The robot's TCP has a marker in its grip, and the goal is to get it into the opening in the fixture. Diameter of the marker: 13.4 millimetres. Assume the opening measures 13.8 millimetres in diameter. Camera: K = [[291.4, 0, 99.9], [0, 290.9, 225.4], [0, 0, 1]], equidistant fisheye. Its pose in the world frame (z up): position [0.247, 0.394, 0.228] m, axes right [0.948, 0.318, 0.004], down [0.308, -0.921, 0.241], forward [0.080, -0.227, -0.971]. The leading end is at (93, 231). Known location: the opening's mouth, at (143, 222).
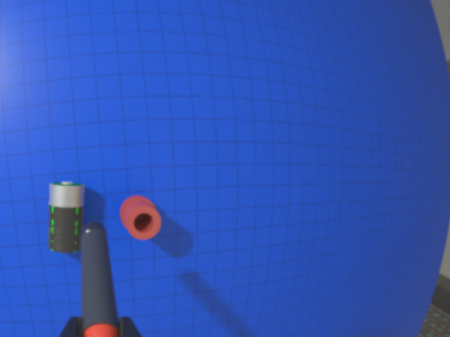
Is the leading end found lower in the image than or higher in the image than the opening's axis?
higher
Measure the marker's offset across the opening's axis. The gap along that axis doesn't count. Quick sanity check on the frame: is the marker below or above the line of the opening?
Above
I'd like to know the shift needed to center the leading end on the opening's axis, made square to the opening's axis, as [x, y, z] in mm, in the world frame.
[33.2, 6.1, 0.0]
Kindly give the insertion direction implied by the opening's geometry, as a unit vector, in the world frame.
[0.00, 0.00, -1.00]
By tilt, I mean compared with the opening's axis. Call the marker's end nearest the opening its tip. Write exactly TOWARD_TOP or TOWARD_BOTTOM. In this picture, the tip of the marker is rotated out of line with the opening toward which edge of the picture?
TOWARD_TOP
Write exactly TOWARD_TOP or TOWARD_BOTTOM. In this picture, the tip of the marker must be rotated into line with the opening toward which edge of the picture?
TOWARD_BOTTOM
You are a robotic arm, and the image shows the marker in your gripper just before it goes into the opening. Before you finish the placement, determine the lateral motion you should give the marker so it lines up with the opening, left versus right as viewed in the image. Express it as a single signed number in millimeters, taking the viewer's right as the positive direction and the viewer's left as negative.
+33.4 mm
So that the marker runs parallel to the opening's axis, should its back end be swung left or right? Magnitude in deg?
left, 3°
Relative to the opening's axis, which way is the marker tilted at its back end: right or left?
right
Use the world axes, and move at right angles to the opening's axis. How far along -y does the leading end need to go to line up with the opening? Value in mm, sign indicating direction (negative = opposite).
-6.1
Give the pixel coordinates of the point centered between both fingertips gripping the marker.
(100, 319)
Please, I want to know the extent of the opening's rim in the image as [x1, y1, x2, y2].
[133, 213, 153, 232]
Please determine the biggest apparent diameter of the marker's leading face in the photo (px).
21 px
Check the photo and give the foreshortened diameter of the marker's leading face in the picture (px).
18 px
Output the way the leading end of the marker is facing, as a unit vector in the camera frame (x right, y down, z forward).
[-0.05, -0.49, 0.87]
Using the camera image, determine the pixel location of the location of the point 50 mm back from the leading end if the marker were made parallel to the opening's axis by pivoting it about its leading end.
(91, 266)
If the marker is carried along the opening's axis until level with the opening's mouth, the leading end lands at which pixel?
(94, 216)
